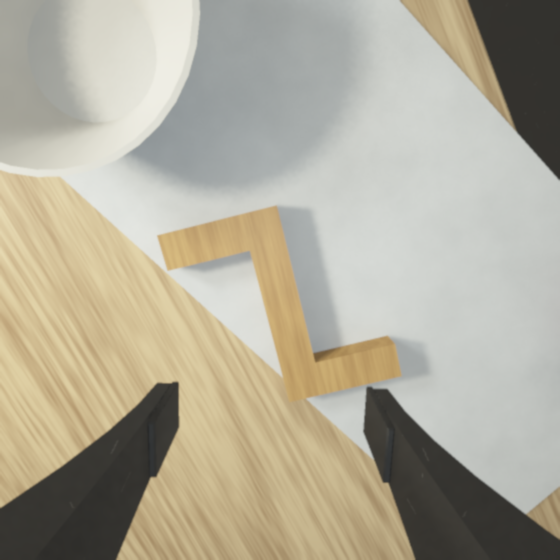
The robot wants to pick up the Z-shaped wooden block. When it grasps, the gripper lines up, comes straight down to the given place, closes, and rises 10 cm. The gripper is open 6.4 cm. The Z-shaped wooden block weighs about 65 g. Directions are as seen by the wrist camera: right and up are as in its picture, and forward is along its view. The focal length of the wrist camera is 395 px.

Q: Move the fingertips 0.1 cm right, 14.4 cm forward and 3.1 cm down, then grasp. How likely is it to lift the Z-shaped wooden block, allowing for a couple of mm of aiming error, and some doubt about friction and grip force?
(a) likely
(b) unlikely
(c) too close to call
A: b
